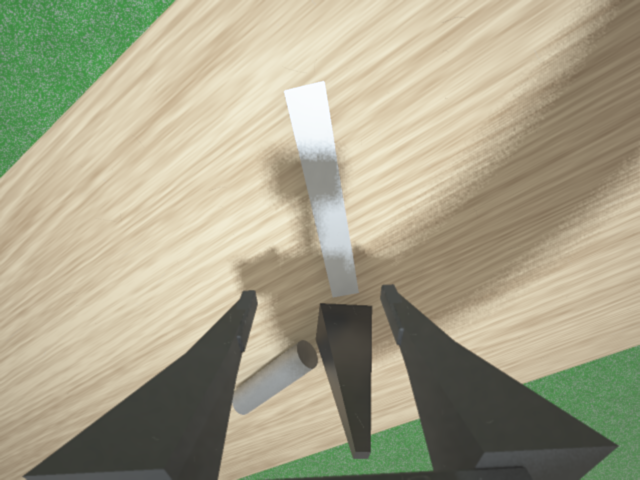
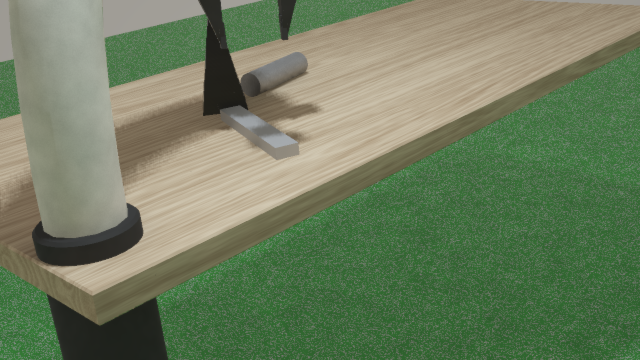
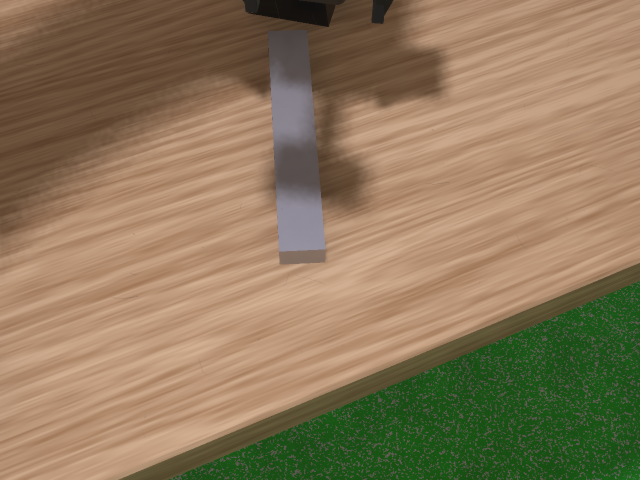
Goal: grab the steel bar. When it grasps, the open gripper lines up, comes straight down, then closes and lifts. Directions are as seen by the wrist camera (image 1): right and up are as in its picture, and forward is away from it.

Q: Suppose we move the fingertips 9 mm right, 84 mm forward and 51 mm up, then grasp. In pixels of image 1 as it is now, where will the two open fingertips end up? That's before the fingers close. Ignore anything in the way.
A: (292, 214) and (366, 211)

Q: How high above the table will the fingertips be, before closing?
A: 8 mm

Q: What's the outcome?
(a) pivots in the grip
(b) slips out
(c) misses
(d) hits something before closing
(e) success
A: e

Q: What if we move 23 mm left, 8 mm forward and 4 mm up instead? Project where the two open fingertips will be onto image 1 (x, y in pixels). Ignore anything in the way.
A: (218, 286) and (334, 281)

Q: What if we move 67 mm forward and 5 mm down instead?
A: (279, 283) and (359, 279)

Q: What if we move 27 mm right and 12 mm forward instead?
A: (310, 292) and (422, 287)

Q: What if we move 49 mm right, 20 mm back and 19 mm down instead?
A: (360, 352) and (505, 345)
